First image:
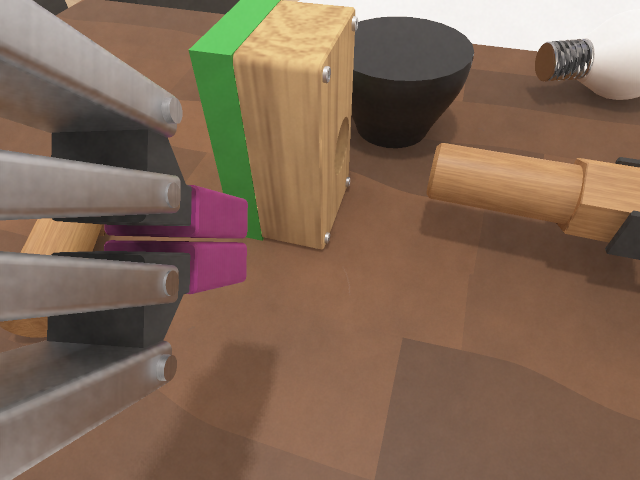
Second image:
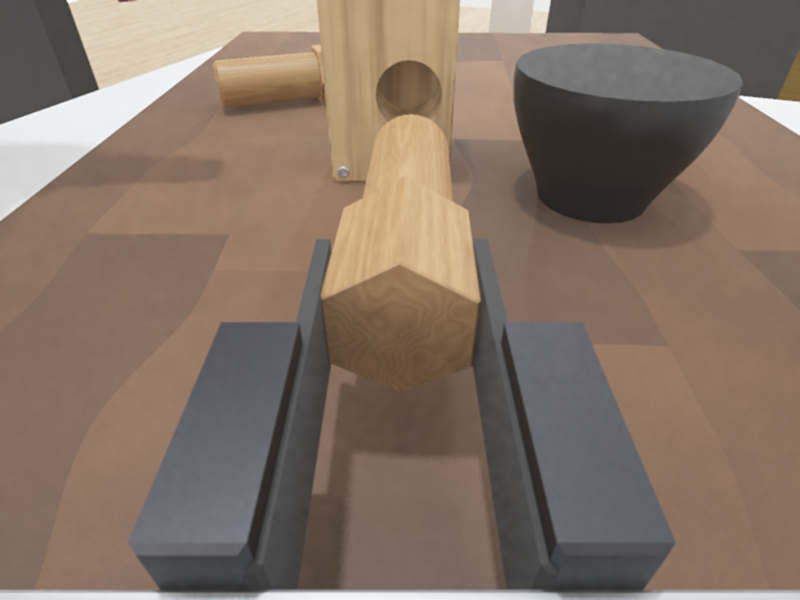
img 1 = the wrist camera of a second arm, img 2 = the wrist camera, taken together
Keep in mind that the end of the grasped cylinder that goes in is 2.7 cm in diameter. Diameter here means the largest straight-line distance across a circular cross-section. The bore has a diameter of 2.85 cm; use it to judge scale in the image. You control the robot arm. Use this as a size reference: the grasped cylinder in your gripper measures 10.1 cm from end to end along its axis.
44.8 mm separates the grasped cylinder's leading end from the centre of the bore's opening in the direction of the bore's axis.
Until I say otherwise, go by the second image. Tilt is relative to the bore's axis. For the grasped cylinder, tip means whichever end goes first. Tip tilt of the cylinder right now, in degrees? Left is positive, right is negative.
-2.1°
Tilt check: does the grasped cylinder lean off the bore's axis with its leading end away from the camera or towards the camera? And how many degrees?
Away, 0.8°
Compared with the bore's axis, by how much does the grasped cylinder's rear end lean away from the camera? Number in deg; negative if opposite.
-0.8
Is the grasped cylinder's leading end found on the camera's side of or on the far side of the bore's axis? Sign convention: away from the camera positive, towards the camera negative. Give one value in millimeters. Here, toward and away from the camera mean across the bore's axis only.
+5.8
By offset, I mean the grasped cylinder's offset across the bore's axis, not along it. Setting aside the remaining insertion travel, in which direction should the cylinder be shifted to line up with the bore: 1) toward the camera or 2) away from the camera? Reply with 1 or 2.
1
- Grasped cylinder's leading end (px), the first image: x=431, y=170
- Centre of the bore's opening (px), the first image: x=341, y=146
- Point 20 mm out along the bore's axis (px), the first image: x=381, y=152
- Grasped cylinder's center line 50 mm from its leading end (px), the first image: x=541, y=189
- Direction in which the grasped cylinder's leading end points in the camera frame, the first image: [-0.95, -0.22, 0.23]
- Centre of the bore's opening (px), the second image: x=408, y=95
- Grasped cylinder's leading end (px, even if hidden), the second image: x=410, y=150
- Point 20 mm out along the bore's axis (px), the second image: x=409, y=111
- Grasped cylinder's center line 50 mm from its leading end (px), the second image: x=406, y=216
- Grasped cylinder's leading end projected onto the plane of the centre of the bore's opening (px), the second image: x=409, y=109
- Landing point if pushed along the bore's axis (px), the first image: x=341, y=155
